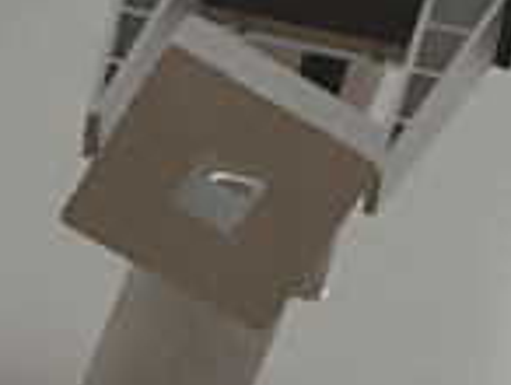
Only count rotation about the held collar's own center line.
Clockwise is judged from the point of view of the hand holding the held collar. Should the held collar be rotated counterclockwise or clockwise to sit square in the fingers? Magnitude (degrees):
Clockwise, 21°

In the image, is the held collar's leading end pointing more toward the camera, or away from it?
Toward

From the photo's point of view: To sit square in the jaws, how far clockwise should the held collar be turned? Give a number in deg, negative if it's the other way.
-21
